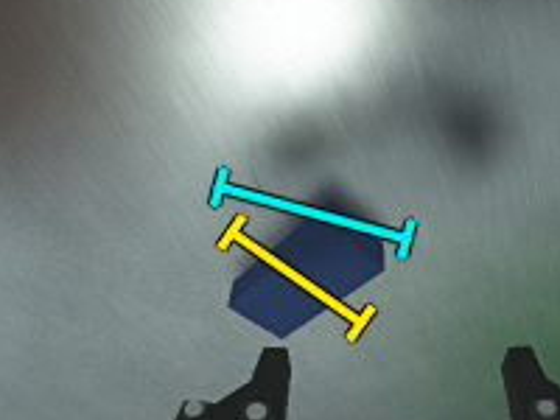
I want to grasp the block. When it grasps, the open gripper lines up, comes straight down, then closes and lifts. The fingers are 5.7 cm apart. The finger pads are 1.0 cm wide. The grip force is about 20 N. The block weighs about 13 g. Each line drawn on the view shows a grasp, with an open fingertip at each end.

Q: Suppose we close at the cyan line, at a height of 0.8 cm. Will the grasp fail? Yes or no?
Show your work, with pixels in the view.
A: Open fingertips: [219, 187] and [406, 238]
Way in: clear.
The fingers overlap it by 0.4 cm from their tips.
They meet a corner or a slope.
That's too steep for friction to hold.
Answer: Yes
